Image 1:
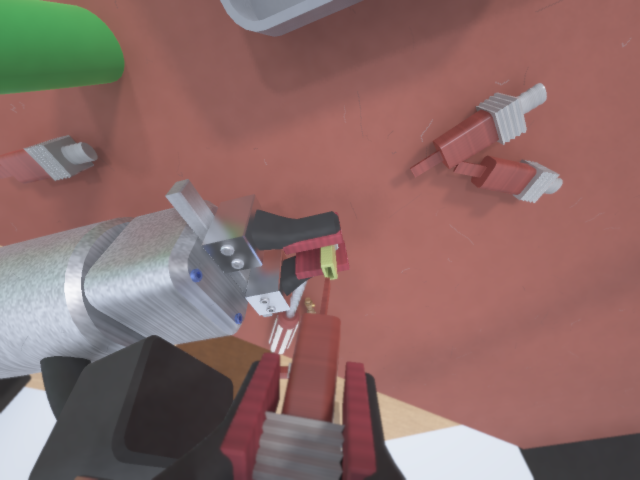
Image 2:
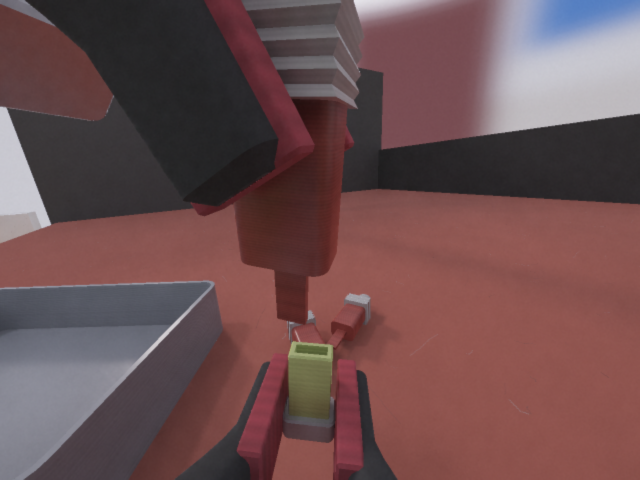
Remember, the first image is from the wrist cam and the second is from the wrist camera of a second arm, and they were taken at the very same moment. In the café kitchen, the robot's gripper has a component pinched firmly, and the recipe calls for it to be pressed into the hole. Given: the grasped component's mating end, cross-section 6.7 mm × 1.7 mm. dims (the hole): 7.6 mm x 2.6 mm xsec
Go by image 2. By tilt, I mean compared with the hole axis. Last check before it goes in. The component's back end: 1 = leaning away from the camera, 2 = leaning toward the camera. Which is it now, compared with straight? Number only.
2

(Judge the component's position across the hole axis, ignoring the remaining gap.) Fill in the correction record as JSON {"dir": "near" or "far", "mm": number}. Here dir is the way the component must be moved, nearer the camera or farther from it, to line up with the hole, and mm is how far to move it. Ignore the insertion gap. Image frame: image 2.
{"dir": "near", "mm": 0.7}

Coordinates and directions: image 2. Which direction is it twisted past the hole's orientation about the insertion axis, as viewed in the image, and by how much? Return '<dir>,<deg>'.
clockwise,10

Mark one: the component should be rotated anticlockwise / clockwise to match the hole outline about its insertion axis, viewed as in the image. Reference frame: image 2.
anticlockwise
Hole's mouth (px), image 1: (329, 273)
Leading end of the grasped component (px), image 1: (328, 282)
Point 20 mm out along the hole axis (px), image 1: (331, 318)
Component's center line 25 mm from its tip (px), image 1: (318, 352)
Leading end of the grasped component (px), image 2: (292, 319)
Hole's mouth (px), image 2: (311, 349)
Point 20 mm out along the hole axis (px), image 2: (313, 270)
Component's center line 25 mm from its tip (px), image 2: (289, 213)
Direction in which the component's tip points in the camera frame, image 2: [-0.03, 0.90, 0.44]
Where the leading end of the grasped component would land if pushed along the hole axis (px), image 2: (292, 347)
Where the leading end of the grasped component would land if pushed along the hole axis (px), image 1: (327, 266)
